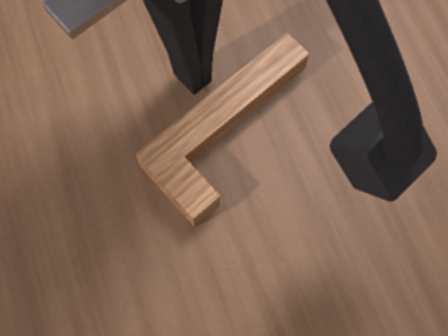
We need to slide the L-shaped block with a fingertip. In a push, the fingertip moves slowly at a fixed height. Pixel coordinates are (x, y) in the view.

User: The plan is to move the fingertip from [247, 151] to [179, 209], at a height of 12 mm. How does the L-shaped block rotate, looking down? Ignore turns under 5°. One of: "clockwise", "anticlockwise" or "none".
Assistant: clockwise
